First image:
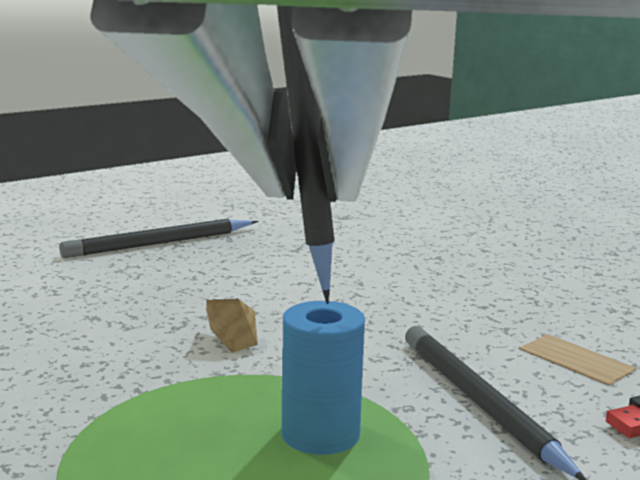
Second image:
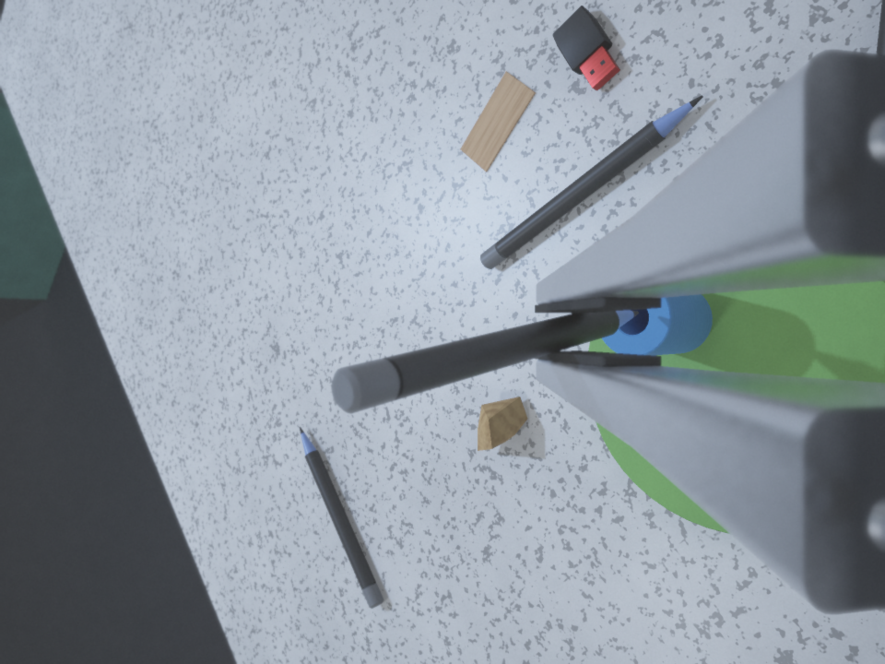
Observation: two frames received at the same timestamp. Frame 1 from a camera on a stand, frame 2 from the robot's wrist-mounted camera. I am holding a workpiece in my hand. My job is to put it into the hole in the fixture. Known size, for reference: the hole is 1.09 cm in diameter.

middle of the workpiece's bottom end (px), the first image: (327,303)
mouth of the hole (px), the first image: (324,315)
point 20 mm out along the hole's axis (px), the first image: (325,253)
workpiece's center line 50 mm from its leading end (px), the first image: (307,134)
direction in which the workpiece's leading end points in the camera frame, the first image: [0.12, 0.97, 0.22]
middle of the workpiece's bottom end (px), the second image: (637,312)
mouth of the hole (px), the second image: (631,317)
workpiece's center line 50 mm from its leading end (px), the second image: (541,338)
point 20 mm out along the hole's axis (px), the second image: (603,316)
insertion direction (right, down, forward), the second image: [0.64, 0.00, 0.77]
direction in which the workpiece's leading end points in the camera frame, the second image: [0.70, -0.15, 0.70]
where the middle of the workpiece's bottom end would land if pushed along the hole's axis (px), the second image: (644,313)
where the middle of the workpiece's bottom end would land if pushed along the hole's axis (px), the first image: (327,321)
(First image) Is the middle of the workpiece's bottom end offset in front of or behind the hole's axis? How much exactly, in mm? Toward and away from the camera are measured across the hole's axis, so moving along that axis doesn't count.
in front, 4.4 mm
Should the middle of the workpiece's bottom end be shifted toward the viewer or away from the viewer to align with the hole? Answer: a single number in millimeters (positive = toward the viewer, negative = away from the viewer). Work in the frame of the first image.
-4.4
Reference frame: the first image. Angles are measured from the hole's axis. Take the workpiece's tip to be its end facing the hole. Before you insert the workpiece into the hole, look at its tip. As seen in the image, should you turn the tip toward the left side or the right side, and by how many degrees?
The left side, 8.1 degrees
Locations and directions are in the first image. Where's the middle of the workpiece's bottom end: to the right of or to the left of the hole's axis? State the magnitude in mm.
right, 1.0 mm
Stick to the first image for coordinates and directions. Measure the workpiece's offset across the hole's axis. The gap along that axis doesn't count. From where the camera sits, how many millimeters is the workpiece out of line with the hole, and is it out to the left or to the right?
1.0 mm, to the right
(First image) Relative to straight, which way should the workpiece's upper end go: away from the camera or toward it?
Its upper end should go toward the camera.
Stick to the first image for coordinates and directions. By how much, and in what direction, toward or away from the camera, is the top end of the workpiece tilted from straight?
5.8° away from the camera
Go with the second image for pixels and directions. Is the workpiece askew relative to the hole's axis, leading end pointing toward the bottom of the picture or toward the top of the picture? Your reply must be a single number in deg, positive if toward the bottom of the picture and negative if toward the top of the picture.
-9.0
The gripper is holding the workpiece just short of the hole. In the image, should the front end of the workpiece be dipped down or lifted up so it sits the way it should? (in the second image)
down
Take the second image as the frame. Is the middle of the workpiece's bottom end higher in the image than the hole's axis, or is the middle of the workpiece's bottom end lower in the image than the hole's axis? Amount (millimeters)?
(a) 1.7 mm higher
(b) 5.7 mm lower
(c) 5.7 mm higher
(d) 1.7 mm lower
a
